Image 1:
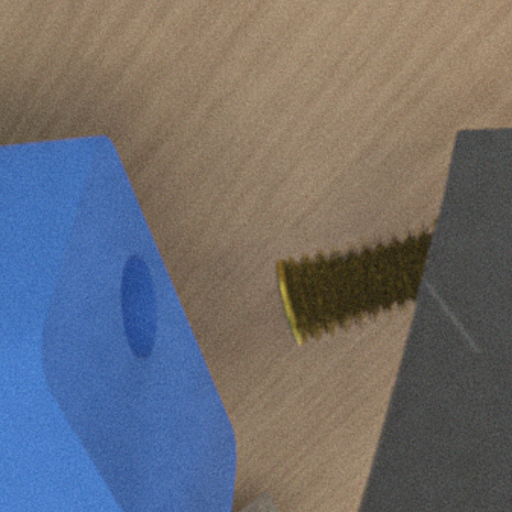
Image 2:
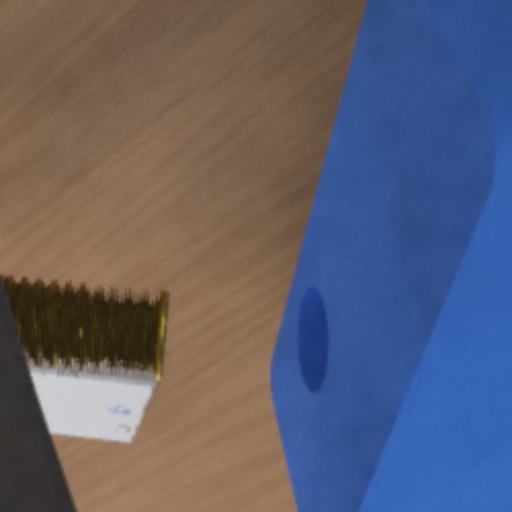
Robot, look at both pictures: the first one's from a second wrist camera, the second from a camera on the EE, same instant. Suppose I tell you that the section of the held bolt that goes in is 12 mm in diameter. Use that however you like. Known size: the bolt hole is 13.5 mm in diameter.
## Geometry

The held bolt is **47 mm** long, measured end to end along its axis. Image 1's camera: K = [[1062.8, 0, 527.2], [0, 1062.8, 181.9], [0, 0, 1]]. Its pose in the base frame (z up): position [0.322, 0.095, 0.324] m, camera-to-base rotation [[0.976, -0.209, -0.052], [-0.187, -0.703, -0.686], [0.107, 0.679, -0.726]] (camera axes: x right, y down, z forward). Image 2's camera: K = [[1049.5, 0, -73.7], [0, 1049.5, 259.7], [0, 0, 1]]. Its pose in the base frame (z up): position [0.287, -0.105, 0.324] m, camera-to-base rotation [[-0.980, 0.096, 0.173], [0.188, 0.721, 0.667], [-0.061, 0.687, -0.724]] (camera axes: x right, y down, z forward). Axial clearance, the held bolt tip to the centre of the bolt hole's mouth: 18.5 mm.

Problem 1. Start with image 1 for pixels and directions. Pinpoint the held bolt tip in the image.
(287, 302)
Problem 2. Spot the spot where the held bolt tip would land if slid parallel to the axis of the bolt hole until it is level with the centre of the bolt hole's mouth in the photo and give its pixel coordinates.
(141, 319)
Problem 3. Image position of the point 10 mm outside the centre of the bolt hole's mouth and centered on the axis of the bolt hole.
(218, 298)
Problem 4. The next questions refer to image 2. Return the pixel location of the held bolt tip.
(166, 335)
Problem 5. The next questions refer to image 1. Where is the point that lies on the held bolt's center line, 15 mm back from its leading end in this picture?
(401, 272)
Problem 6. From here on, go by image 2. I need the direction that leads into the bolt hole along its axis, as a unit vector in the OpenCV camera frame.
[1.00, 0.01, -0.08]
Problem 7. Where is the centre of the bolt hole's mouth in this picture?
(312, 339)
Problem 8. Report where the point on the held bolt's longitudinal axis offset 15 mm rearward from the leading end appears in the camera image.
(47, 323)
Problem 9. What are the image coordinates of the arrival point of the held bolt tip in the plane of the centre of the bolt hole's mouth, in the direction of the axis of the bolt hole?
(316, 337)
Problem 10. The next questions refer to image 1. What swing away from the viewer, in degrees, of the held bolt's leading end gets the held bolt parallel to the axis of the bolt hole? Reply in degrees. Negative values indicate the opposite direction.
5
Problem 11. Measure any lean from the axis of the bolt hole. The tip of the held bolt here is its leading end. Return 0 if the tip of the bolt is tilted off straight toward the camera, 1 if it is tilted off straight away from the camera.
0
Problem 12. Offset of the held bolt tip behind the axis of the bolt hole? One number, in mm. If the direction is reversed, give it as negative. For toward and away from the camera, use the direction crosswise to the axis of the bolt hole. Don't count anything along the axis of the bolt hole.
0.4
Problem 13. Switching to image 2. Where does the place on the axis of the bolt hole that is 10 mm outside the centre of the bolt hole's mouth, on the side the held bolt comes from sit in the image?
(231, 338)
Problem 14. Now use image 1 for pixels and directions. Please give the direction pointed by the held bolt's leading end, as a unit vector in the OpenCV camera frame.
[-0.96, 0.25, -0.13]
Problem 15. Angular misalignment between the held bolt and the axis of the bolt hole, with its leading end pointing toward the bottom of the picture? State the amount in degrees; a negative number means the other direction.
9
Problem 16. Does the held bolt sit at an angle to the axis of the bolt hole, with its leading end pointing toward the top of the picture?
No
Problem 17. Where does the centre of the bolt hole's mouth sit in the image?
(139, 306)
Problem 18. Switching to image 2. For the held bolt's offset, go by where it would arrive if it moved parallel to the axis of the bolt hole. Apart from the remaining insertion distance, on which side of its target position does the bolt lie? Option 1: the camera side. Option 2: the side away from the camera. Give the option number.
1
